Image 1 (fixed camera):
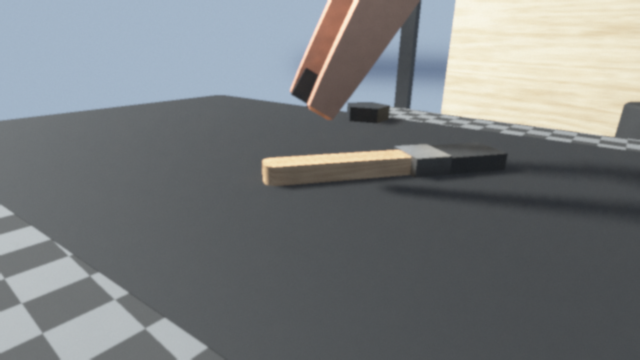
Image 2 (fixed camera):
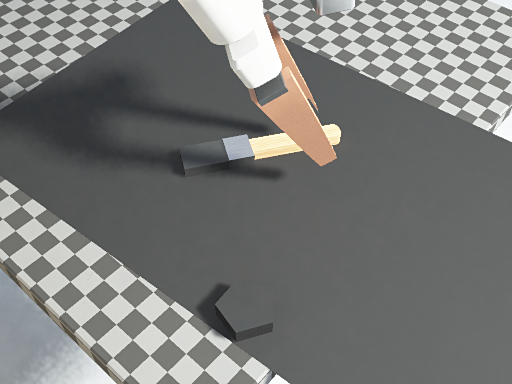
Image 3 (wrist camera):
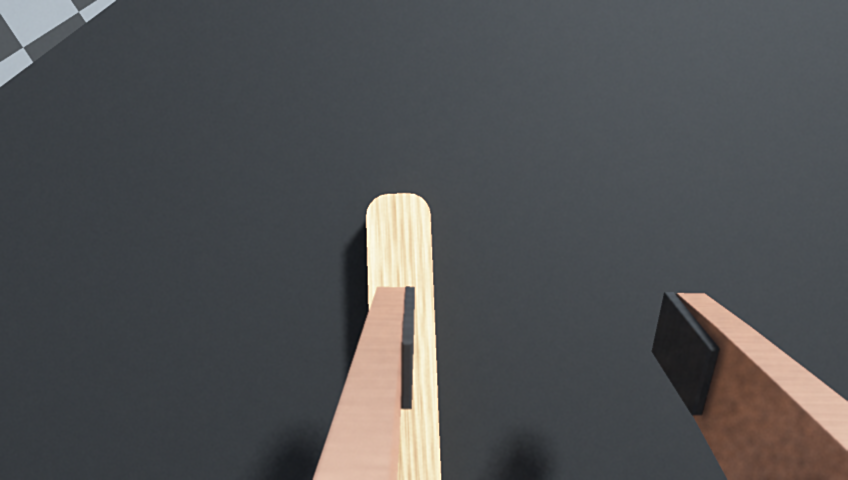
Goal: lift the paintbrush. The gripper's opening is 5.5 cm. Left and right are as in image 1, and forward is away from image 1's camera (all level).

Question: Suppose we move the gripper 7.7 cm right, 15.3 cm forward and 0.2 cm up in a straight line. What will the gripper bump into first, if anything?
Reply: Nothing
